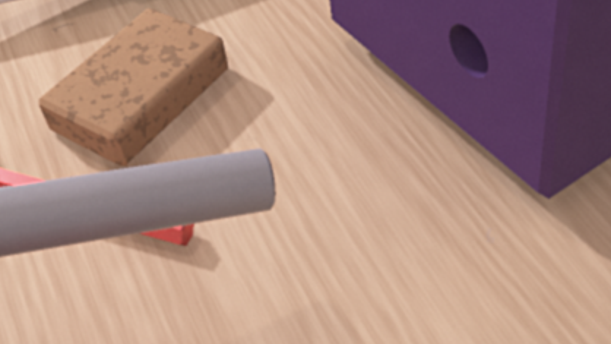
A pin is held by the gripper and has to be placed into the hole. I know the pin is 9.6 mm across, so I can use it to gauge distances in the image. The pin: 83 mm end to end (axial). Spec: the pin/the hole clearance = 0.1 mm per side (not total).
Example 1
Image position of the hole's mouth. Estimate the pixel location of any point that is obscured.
(468, 50)
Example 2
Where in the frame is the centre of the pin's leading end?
(267, 178)
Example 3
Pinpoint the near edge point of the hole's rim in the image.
(481, 43)
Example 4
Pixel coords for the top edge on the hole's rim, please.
(453, 25)
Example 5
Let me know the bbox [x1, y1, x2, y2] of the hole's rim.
[449, 23, 488, 77]
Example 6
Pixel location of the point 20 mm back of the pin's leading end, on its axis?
(134, 200)
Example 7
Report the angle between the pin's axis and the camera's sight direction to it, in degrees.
76
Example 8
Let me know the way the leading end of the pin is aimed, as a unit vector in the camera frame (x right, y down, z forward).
[0.93, -0.14, 0.33]
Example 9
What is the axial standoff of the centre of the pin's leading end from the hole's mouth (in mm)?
40.4
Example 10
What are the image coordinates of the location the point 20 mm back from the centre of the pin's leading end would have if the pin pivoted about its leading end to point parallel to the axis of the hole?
(151, 246)
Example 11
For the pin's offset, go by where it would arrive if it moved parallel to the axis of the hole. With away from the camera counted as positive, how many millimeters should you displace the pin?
-1.2 mm
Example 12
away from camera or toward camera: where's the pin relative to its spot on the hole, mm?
away from camera, 1.2 mm
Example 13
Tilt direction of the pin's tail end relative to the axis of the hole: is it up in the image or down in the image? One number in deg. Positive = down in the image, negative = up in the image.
-20
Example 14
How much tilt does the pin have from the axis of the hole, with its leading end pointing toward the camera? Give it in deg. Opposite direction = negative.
1
